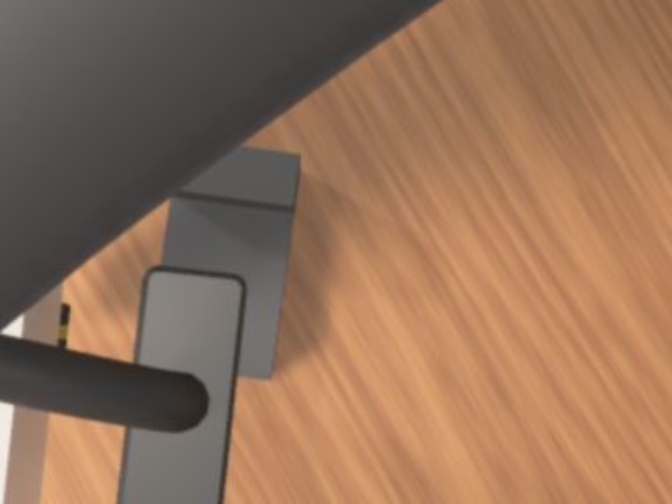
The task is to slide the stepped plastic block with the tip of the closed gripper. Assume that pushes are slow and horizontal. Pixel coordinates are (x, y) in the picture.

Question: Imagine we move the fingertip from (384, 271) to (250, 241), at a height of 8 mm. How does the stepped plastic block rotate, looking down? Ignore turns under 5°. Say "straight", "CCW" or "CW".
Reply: straight
